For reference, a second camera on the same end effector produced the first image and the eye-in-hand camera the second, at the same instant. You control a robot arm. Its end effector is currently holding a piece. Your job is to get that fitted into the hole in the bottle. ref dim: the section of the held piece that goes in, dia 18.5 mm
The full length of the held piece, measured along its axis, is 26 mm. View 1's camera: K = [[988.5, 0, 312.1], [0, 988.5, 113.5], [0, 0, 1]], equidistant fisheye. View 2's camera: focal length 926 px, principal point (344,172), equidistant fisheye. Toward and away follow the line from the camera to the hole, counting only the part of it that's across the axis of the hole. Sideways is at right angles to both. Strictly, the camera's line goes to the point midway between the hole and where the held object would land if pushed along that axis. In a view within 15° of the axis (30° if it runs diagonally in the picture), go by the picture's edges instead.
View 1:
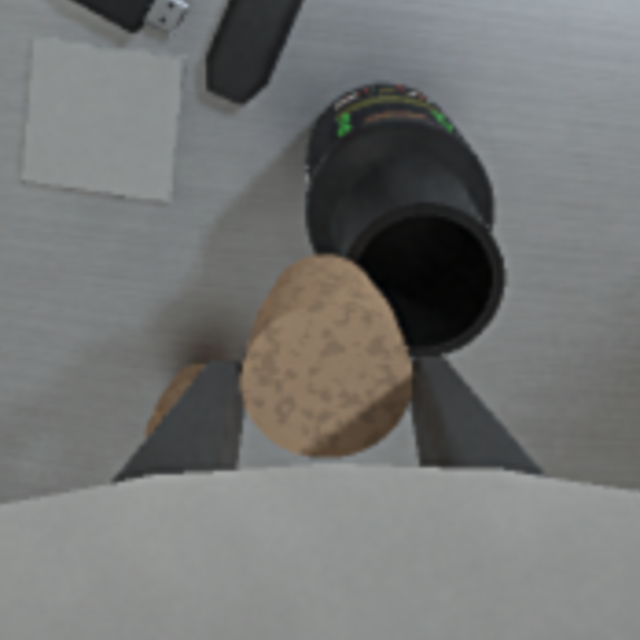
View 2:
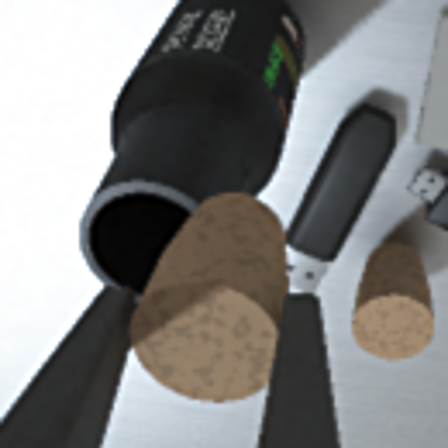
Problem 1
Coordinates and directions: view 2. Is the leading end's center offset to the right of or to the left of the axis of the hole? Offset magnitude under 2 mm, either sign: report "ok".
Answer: Right

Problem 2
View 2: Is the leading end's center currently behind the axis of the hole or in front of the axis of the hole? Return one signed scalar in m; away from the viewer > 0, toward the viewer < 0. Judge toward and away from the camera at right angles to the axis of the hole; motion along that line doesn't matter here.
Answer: -0.0076

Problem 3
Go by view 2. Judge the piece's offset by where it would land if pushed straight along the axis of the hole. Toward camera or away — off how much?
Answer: 7.6 mm toward the camera.
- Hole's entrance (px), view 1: (423,282)
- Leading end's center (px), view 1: (322,304)
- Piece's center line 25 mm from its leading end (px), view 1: (327,382)
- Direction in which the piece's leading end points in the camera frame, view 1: [-0.01, -0.17, 0.99]
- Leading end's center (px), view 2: (237,235)
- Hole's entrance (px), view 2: (148,247)
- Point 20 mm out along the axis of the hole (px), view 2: (115,329)
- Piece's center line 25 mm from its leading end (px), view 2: (206,342)
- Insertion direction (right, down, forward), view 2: [0.05, -0.49, 0.87]
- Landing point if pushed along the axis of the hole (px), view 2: (237,234)
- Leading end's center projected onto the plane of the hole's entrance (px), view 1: (322,304)

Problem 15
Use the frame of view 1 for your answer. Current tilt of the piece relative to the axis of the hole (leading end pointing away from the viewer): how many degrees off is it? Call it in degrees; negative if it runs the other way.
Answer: -1

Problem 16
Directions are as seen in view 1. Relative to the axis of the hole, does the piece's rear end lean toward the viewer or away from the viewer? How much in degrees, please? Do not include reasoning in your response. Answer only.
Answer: Away, 1°
